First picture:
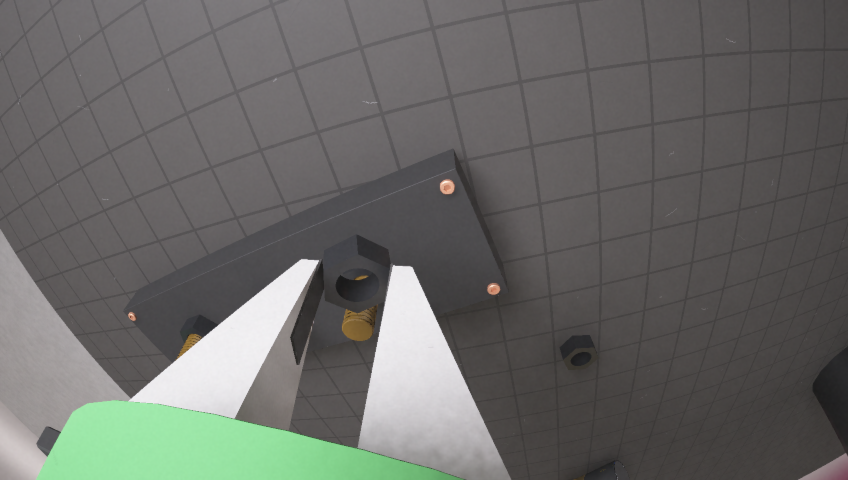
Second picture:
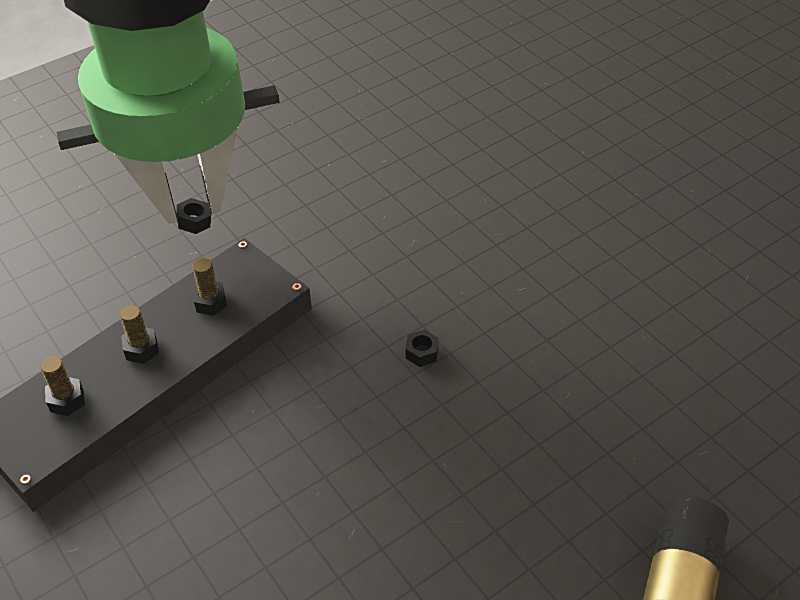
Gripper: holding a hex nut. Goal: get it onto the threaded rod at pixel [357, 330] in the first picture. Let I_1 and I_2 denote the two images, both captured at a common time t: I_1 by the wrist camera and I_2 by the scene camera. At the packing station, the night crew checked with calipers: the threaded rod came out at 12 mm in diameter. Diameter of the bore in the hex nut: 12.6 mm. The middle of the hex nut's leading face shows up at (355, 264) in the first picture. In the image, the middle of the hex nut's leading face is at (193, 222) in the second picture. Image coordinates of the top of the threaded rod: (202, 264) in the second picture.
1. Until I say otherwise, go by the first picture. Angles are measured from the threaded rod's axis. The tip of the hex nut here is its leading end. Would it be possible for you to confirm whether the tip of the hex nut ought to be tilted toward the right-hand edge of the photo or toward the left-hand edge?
It ought to be tilted toward the right-hand edge.
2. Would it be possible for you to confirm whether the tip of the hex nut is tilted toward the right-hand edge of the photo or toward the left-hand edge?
It is tilted toward the left-hand edge.
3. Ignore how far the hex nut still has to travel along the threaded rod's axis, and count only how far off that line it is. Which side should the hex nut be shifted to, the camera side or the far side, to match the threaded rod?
The far side, 33.0 mm.
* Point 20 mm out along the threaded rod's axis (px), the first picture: (349, 373)
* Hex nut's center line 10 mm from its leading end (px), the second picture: (194, 210)
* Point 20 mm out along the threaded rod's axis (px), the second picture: (196, 241)
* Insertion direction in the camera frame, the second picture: [0.01, 0.66, 0.75]
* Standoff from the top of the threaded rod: 3.9 mm
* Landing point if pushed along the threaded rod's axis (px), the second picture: (194, 226)
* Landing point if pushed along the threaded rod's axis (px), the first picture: (357, 256)
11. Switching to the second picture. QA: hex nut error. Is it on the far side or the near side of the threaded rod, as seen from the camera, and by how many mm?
Far side, 33.5 mm
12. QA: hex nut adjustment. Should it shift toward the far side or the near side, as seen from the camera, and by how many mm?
Near side, 33.5 mm
